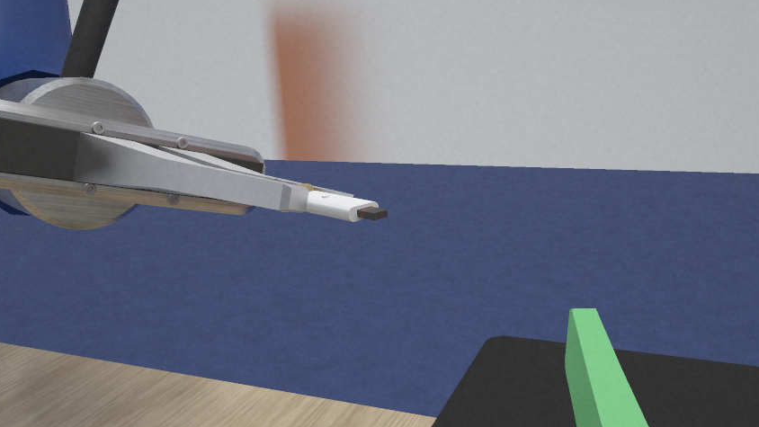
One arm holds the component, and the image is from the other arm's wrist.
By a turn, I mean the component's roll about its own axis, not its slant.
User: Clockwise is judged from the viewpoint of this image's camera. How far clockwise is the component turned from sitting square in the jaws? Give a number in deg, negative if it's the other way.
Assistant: -18.0
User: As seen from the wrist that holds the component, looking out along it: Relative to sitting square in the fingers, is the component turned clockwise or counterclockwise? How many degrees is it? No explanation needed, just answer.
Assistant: 18.0° clockwise
